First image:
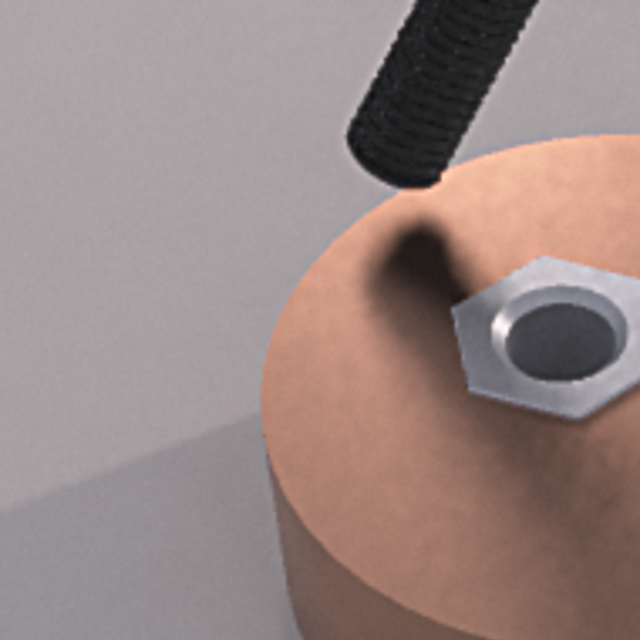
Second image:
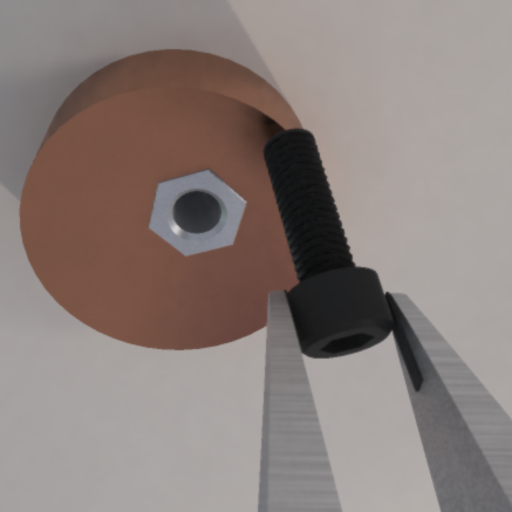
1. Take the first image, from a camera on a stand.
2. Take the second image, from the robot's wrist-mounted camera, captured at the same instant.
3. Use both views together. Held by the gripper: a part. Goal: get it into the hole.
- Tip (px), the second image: (288, 145)
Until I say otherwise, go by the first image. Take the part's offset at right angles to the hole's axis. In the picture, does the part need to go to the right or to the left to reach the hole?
It needs to go to the right.
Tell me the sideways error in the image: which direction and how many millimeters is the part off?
Left, 22 mm
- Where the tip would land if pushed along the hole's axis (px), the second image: (285, 134)
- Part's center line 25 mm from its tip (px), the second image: (309, 216)
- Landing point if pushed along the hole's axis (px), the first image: (396, 193)
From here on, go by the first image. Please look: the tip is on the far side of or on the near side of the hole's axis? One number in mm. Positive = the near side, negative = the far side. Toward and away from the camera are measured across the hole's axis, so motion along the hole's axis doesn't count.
-32
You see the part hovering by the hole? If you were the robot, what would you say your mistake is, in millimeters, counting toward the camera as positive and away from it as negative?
-32 mm
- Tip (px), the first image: (392, 157)
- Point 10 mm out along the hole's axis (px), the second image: (196, 232)
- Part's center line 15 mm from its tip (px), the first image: (432, 82)
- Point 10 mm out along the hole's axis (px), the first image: (556, 285)
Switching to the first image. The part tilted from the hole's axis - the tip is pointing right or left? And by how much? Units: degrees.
29° left
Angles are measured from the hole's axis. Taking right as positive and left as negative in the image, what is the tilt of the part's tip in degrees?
-29°
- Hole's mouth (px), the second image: (196, 215)
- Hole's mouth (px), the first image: (560, 333)
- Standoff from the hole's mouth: 7 mm
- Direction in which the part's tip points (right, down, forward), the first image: [-0.50, 0.63, 0.59]
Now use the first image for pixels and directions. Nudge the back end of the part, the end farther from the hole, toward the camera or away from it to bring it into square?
Toward the camera
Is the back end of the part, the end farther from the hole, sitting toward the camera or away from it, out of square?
Away from it
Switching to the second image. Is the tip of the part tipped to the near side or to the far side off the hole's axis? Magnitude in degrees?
28° to the near side
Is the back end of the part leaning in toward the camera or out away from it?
away
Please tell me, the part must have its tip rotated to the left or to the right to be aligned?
To the right.
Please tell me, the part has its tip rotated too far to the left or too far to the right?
Too far to the left.
